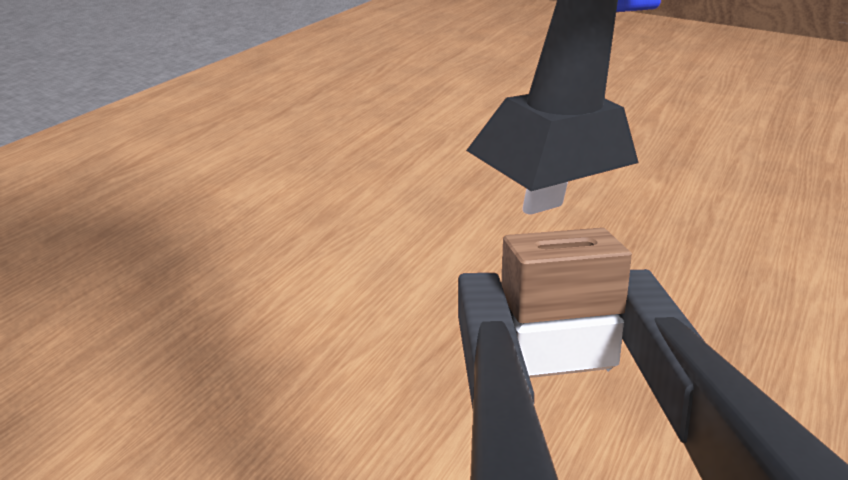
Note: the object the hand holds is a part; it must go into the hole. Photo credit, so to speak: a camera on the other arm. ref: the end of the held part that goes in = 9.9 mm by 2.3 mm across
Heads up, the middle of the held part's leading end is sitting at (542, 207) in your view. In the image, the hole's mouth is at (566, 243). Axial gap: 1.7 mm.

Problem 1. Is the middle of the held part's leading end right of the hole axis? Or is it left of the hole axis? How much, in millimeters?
Left, 5 mm

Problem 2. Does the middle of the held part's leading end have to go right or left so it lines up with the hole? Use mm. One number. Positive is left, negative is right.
-5

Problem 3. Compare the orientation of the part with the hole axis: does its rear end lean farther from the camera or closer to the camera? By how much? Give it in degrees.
Closer, 6.4°

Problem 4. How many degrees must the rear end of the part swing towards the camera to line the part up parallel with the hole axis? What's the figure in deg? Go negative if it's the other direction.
-6.4

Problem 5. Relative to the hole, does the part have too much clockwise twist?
No.

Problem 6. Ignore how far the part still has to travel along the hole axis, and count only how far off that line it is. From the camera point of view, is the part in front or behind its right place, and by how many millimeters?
Behind, 12 mm

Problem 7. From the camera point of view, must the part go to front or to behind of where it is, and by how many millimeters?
To front, 12 mm

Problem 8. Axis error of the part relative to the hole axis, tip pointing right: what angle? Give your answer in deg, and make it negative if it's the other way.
-7.9

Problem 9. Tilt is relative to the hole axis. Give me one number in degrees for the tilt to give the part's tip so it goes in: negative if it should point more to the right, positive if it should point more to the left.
-7.9°
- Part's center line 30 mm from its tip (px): (576, 51)
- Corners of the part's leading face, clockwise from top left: (520, 210), (555, 200), (563, 205), (528, 215)
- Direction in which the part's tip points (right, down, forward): [-0.11, 0.86, 0.50]
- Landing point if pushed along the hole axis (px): (542, 216)
